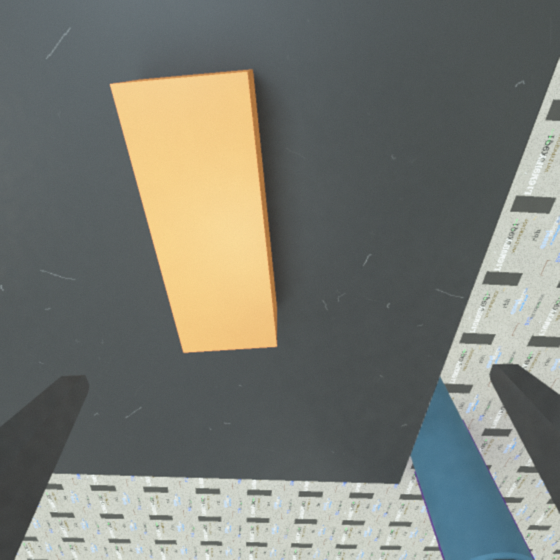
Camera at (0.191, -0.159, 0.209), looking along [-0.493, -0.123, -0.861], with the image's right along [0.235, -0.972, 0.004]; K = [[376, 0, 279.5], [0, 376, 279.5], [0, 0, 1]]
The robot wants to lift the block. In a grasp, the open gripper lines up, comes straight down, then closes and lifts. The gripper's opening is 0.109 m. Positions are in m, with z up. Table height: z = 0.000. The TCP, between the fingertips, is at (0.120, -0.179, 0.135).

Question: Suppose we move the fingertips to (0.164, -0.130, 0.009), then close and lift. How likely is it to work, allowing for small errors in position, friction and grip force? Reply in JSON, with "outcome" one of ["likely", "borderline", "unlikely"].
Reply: {"outcome": "likely"}

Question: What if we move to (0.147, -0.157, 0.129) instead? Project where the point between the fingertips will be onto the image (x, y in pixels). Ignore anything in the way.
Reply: (225, 260)

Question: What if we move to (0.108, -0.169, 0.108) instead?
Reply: (251, 337)

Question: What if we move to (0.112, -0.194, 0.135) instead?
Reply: (330, 403)

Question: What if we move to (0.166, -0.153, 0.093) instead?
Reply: (239, 146)
